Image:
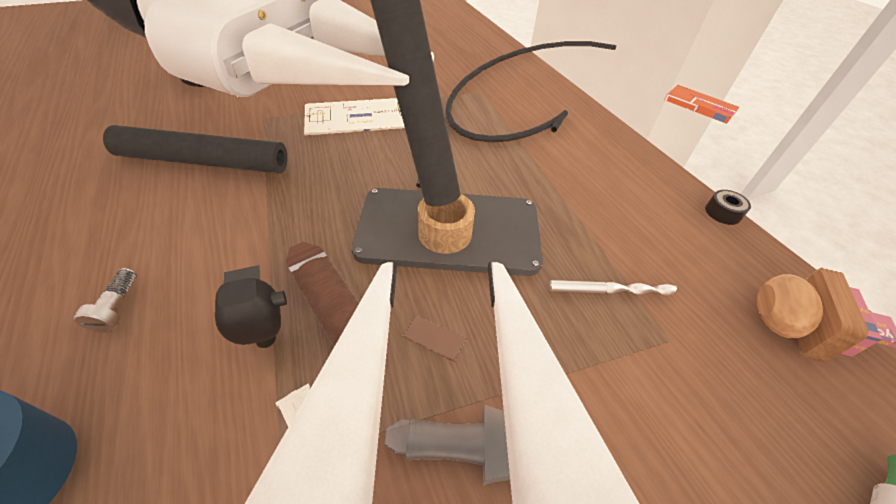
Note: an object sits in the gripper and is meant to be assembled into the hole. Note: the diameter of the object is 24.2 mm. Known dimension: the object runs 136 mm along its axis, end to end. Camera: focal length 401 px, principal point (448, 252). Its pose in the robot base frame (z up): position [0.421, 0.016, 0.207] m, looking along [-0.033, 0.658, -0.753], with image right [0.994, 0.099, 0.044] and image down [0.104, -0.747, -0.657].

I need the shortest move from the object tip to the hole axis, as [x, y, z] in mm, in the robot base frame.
[3.4, -5.9, 0.0]

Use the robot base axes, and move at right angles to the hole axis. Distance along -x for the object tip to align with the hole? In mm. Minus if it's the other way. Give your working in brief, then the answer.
Move right ≈ 3.0 mm, along [1.00, 0.07, 0.00]
Move farther from the camera ≈ -6.1 mm, along [-0.07, 1.00, 0.00]
x: 3.0 × 1.0 + -6.1 × -0.07 = 3.4 mm
Final answer: -3.4

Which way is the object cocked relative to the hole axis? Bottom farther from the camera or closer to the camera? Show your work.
If it were straight, the object would be seen about 49° from end-on
It's seen about 64° from end-on
Its upper end leans 64 - 49 = 15° farther from the camera, so its bottom points closer to the camera
Final answer: closer

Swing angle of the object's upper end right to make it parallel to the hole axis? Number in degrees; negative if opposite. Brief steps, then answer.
Bottom at (442, 197)
50 mm back along its center line: (424, 121)
If it were straight, that would be at (445, 128)
The difference has a component of 22.2 px left
At about 1.76 px/mm, that's 22.2 / 1.76 = 12.6 mm
Its upper end leans asin(12.6 / 50) = 15° that way, so its bottom points right
Final answer: 15

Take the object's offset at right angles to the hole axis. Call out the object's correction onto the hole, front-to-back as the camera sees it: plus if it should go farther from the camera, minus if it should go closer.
-6.1 mm

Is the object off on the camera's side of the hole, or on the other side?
the other side

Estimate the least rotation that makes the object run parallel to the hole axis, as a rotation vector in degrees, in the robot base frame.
[13, 16, 0]

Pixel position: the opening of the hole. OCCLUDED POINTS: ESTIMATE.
(446, 208)

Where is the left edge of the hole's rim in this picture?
(426, 207)

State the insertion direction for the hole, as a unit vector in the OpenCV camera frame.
[-0.04, 0.66, 0.75]

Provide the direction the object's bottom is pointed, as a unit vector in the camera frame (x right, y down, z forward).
[0.20, 0.81, 0.55]

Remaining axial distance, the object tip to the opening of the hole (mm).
4.4 mm

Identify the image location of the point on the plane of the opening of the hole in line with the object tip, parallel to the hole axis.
(442, 202)
